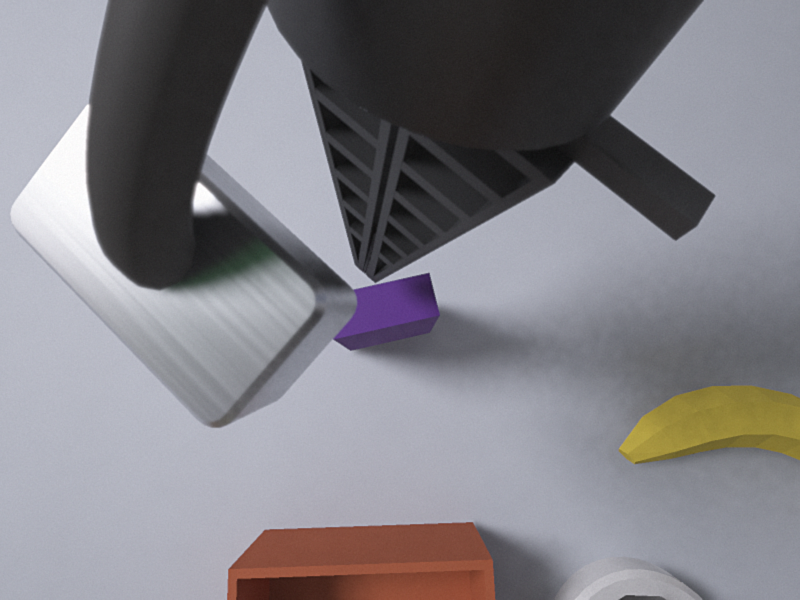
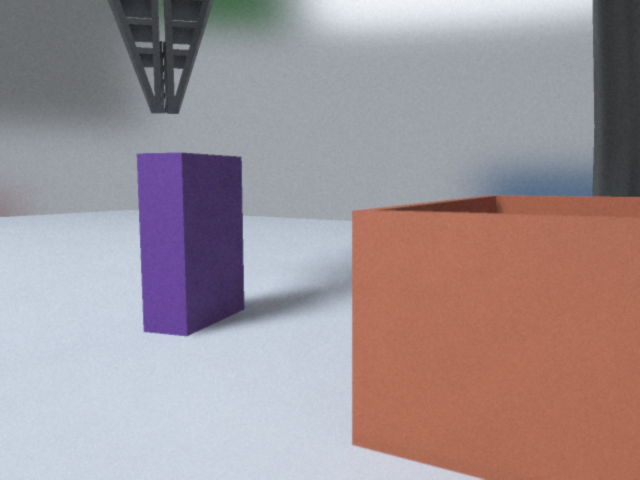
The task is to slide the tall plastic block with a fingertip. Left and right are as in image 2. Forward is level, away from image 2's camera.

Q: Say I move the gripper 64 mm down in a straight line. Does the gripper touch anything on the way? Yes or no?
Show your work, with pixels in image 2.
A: Path of the gripper's tip: (165, 110) to (169, 258)
Height above the table: 91 mm to 27 mm
After 19 mm, a finger hits the tall plastic block at (179, 157).
Answer: Yes
